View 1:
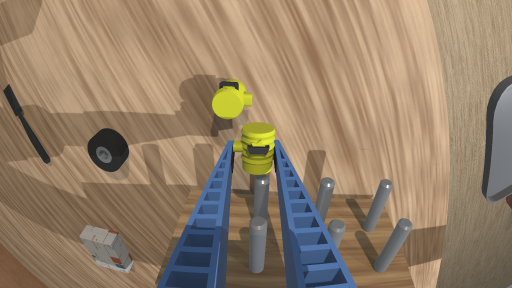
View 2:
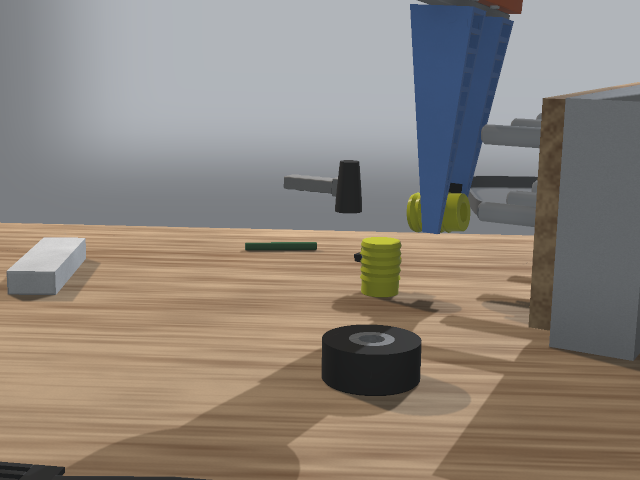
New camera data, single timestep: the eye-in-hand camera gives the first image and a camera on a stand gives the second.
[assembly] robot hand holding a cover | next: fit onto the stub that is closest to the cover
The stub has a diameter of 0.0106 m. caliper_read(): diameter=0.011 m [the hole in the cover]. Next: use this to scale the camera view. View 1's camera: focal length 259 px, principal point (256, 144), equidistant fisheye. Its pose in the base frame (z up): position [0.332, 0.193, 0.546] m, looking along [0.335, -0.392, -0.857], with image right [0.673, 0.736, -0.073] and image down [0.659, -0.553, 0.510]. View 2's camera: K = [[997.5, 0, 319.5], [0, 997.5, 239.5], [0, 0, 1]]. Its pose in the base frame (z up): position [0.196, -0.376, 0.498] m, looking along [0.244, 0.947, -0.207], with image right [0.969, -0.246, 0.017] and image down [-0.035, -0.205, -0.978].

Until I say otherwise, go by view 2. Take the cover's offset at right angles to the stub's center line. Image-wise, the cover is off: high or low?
Low

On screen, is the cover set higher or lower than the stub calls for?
lower

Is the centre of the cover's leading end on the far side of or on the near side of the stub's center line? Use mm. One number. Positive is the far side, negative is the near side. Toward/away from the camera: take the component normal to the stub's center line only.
-3

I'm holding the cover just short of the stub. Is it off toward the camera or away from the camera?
It's off toward the camera.

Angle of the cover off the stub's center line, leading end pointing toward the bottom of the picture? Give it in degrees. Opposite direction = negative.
-6
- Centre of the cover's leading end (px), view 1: (257, 167)
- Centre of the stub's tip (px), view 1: (262, 177)
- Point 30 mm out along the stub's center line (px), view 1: (264, 139)
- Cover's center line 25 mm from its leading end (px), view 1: (258, 133)
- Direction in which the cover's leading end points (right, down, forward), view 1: [-0.02, 0.91, 0.42]
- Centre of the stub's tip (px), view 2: (479, 211)
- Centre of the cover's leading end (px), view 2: (463, 212)
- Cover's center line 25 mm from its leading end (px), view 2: (420, 212)
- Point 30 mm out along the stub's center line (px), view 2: (427, 205)
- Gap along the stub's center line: 7 mm
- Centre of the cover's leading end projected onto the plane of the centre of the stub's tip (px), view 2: (476, 213)
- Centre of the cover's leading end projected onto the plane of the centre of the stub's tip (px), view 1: (257, 176)
